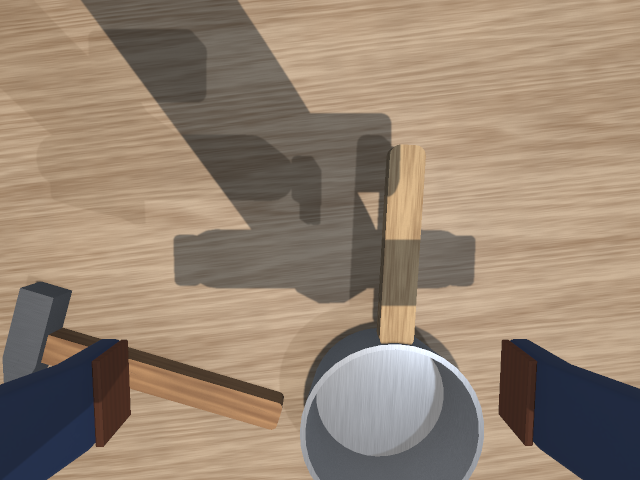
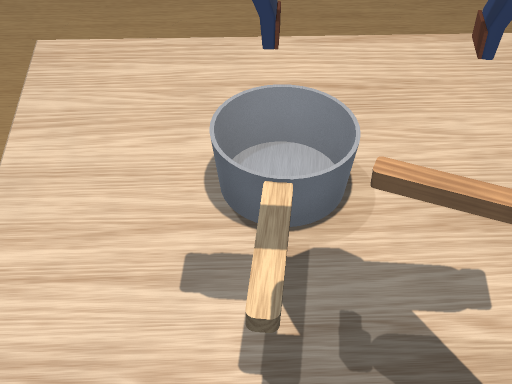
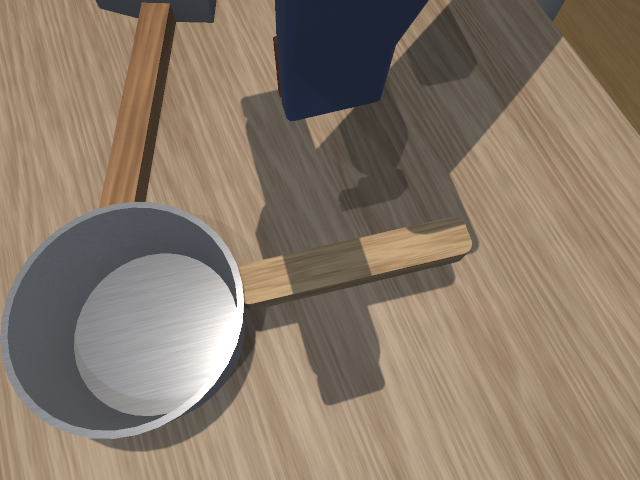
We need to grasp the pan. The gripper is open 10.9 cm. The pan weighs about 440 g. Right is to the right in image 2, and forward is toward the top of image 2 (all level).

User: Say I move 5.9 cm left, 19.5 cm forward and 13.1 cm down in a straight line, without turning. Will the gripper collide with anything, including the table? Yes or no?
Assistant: No
